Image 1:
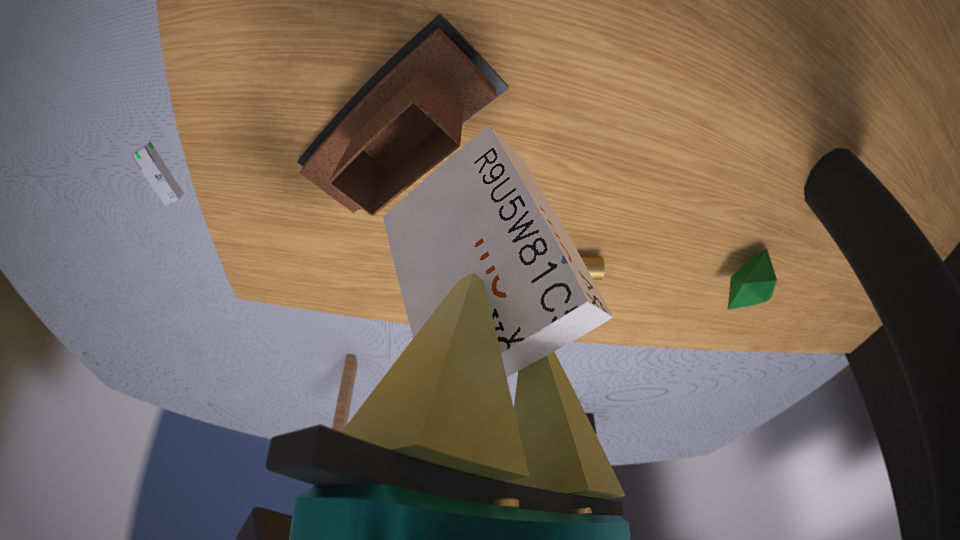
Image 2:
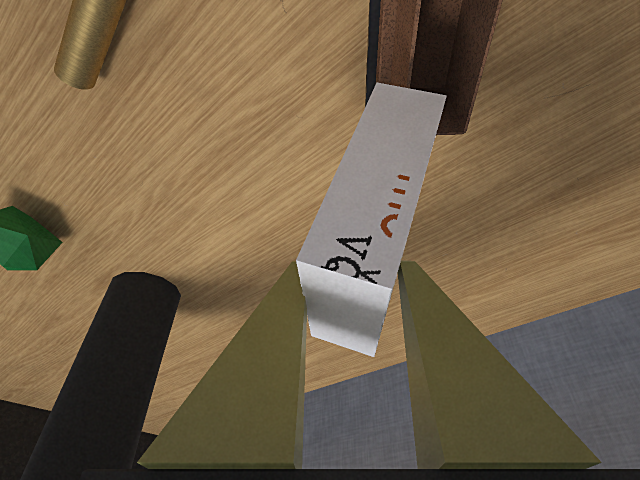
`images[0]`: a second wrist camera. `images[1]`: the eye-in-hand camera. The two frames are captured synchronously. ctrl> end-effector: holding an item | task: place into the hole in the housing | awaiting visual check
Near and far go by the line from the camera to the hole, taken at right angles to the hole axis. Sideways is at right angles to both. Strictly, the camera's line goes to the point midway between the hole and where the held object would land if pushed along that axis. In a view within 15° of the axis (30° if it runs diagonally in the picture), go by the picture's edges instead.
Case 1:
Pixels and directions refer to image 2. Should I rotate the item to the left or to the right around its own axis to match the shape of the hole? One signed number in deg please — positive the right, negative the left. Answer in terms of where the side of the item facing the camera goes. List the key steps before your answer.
Across its leading end, its midline runs from (371, 142) to (430, 155)
Matched to the hole, that would run from (371, 143) to (430, 155)
So it's rolled about 2° to the right
Final answer: -2
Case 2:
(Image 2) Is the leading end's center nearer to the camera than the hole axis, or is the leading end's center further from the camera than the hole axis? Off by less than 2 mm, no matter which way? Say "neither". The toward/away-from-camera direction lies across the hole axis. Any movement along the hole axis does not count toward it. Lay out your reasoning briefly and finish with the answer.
Image 2: leading end at (400, 149), hole at (446, 67)
Image 1: leading end at (451, 185), hole at (389, 164)
Let g be the gap along the axis, d the offset away from image 2's camera, and s the offset to the right in image 2
s ≈ -24.7 mm
In image 2 it looks 17.4 mm out along the axis: 0.48 g + 0.86 d + 0.14 s = 17.4
In image 1 it looks 0.0 mm out along the axis: 0.56 g - 0.83 d - 0.02 s = 0.0
Solving: g = 19.2 mm, d = 13.5 mm
Final answer: Further
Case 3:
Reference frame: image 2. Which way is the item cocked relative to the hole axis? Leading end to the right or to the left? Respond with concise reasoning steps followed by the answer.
Leading end at (400, 149)
50 mm back along its center line: (363, 256)
If it were straight, that would be at (421, 249)
The difference has a component of 58.5 px to the left
At about 3.24 px/mm, that's 58.5 / 3.24 = 18.1 mm
Its rear end leans asin(18.1 / 50) = 21° that way, so its leading end points to the right
Final answer: Right
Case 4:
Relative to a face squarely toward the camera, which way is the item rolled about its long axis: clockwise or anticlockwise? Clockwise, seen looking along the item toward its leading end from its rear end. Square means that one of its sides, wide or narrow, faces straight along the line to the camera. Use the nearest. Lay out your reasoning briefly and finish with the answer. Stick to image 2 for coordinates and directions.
Across its leading end, its midline runs from (371, 142) to (430, 155)
Square to the camera, that would run from (371, 140) to (429, 158)
So it's rolled about 7° anticlockwise
Final answer: Anticlockwise
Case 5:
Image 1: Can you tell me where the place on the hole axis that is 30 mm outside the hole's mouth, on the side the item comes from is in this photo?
(375, 206)
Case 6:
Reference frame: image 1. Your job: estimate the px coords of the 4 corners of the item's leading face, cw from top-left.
(382, 216), (488, 124), (521, 157), (422, 235)
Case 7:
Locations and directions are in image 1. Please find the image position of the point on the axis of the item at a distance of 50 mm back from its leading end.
(496, 295)
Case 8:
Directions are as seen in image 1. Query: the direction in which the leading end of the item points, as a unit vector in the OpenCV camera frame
[-0.32, -0.81, 0.50]
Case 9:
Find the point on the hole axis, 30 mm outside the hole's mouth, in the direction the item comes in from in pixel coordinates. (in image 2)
(466, 110)
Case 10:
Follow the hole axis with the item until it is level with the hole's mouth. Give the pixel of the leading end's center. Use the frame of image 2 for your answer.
(394, 121)
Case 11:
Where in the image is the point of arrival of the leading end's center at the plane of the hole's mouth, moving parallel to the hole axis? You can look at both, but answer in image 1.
(454, 159)
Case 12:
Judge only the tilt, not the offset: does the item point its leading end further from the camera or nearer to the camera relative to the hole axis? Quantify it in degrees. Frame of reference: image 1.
Nearer, 4°
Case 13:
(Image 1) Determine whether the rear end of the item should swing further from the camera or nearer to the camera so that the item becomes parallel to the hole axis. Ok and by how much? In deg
Nearer, 4°
